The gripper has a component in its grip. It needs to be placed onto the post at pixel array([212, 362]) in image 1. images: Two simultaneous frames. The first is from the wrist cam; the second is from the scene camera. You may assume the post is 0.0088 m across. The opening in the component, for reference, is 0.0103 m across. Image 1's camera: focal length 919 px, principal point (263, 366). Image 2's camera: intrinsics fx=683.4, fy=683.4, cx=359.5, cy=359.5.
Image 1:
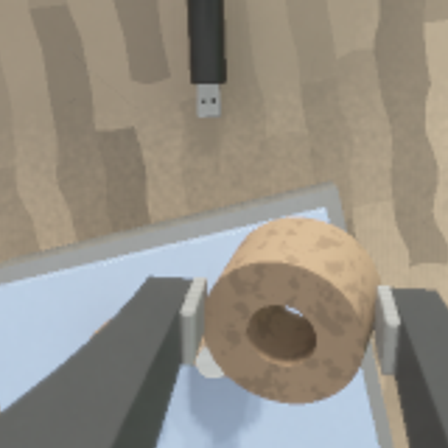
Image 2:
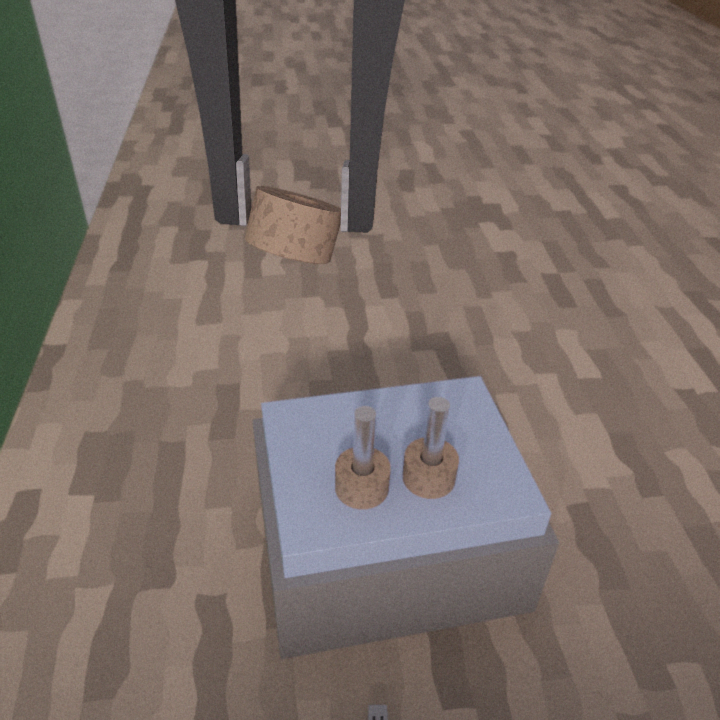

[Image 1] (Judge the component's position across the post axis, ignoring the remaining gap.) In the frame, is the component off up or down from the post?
up
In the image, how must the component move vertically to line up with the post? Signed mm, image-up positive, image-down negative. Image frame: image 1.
-34.6 mm
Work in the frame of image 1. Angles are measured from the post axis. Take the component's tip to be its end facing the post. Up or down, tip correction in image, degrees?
Down 21.3°
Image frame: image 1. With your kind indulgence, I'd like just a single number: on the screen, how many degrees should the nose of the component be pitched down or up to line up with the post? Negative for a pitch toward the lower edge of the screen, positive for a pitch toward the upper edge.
-21.3°
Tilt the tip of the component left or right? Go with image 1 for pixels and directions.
Left
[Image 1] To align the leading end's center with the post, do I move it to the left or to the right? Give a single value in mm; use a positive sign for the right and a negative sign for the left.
-23.3
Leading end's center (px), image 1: (304, 287)
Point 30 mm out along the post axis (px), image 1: (201, 392)
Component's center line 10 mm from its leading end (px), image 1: (288, 321)
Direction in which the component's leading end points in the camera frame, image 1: [0.27, -0.56, 0.78]
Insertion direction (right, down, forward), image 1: [0.04, -0.23, 0.97]
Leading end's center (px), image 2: (287, 250)
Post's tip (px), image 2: (365, 413)
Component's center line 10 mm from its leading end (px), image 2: (296, 214)
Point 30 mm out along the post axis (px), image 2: (367, 355)
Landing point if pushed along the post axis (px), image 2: (298, 478)
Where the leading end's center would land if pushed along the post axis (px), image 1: (302, 231)
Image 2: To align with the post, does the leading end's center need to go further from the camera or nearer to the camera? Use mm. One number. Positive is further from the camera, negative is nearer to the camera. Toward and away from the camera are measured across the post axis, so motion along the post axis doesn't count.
33.2
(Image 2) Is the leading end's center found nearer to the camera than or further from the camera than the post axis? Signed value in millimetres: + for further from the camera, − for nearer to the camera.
-33.2
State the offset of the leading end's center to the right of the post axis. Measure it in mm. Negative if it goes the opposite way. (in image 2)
-25.2
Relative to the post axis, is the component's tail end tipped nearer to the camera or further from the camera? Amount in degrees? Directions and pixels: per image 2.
21.2° further
